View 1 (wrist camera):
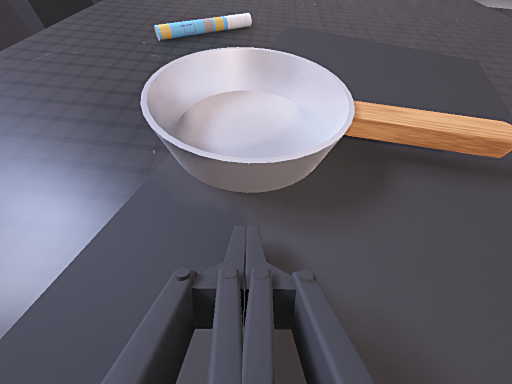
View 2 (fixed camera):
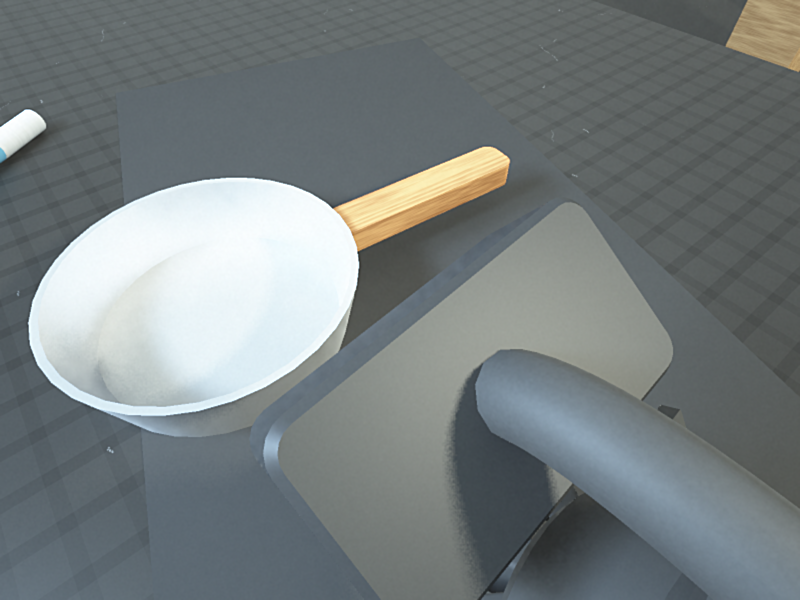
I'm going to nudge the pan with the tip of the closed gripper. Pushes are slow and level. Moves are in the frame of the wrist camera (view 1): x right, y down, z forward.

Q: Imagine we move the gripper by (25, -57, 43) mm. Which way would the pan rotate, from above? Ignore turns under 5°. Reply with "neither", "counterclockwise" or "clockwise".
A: counterclockwise

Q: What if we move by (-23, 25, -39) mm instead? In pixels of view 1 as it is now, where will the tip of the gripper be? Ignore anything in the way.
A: (172, 340)

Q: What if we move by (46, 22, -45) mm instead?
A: (387, 346)

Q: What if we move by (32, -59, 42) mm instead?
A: (293, 146)
